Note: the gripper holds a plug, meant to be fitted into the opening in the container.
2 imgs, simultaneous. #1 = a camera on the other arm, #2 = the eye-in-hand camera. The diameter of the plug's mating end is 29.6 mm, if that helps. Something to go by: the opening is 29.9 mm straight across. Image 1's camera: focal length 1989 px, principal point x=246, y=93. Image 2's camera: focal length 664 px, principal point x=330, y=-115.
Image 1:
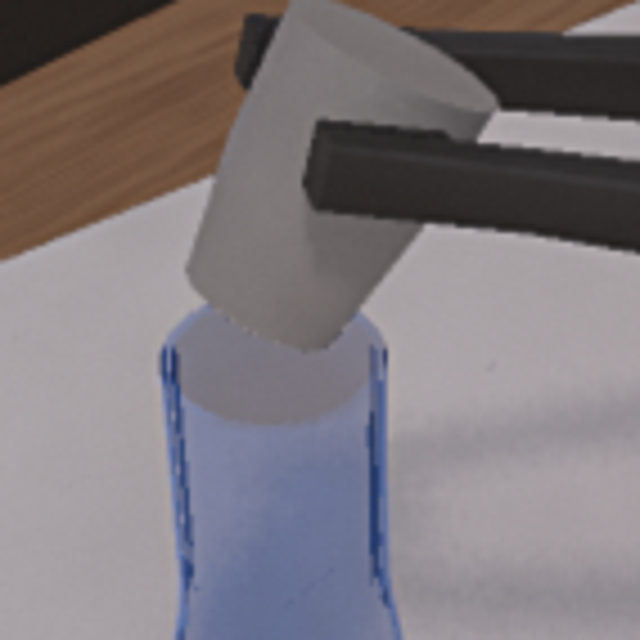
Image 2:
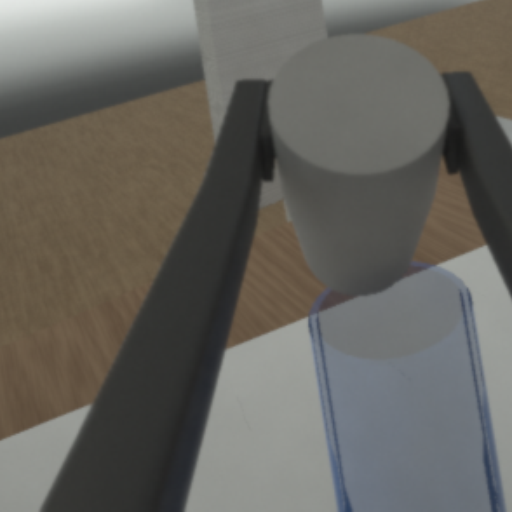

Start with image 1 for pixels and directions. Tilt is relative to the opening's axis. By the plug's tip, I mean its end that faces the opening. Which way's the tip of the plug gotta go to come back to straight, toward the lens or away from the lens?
Away

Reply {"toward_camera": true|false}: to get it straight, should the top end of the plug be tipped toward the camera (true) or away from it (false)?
{"toward_camera": true}

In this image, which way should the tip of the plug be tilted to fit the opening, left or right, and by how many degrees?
Right, 29 degrees

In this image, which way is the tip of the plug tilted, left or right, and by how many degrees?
Left, 29 degrees
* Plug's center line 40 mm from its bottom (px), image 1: x=391, y=58
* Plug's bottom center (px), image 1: x=260, y=303

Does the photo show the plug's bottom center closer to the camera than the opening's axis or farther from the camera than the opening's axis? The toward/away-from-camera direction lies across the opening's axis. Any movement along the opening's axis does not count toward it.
Closer

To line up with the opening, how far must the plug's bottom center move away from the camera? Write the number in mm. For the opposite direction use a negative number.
4.5
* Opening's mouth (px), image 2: x=389, y=307
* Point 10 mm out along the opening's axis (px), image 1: x=270, y=302
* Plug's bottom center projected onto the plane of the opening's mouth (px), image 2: x=368, y=303

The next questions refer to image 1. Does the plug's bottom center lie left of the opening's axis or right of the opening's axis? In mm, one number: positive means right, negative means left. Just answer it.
-1.4

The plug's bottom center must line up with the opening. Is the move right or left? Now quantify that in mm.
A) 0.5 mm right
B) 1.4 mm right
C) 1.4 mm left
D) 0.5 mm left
B
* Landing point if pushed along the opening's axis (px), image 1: x=264, y=377
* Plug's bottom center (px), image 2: x=358, y=237
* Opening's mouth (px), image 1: x=272, y=356
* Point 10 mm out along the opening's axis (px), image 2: x=381, y=257
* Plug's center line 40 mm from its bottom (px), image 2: x=358, y=99
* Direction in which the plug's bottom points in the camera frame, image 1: [-0.44, 0.86, 0.26]

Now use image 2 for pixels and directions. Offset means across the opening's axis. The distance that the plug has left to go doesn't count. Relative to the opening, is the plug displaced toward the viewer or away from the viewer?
Away from the viewer

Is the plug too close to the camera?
No.

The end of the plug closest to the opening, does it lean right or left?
It leans left.

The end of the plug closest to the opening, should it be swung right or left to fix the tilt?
It should be swung right.
